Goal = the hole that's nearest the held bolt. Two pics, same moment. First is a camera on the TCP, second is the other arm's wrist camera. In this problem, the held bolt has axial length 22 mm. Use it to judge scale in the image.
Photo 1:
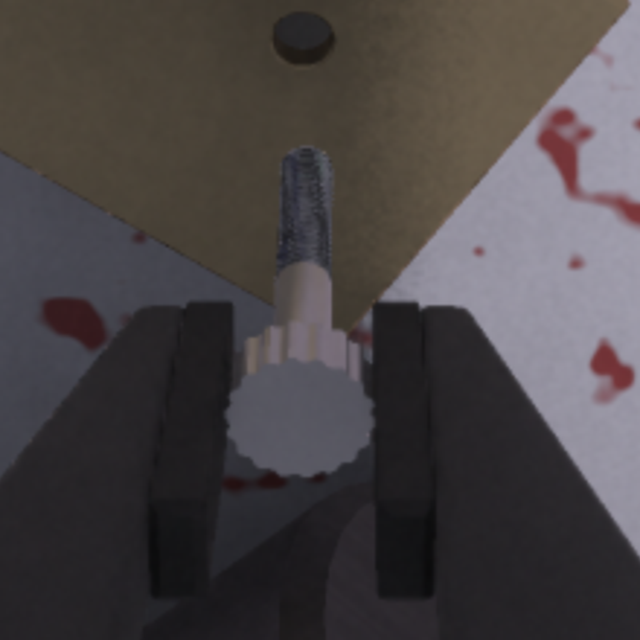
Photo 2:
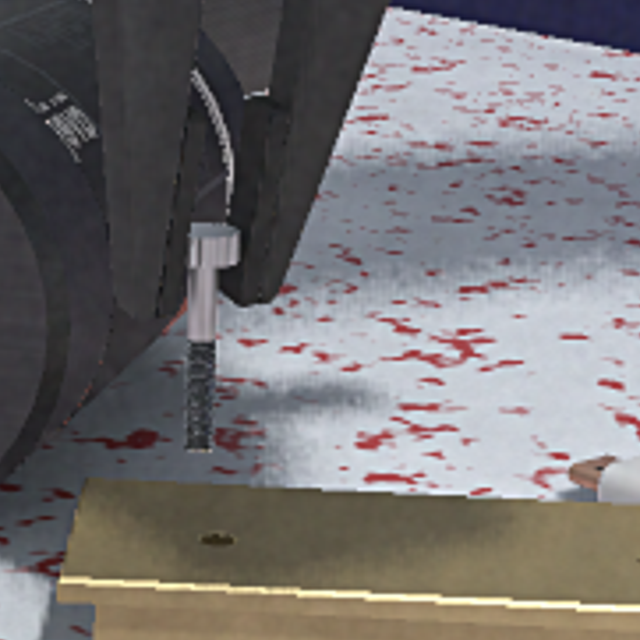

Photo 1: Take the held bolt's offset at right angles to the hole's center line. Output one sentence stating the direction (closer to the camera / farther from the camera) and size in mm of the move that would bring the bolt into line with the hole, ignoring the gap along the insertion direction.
Move it 3.6 mm closer to the camera.
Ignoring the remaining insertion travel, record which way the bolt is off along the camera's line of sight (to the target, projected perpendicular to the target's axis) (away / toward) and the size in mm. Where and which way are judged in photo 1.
Away, 3.6 mm
